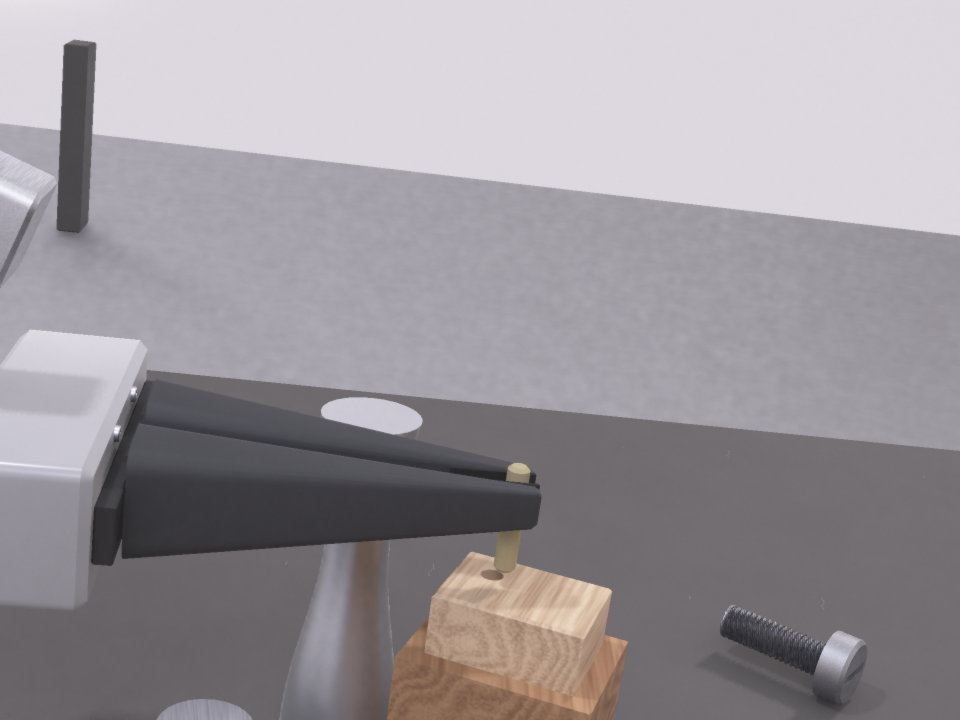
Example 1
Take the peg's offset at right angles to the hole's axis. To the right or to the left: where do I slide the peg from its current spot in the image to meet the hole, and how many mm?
To the left, 3.6 mm

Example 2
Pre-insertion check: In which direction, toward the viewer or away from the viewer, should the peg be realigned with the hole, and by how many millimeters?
Away from the viewer, 4.8 mm

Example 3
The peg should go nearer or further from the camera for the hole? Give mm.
Further, 4.8 mm.
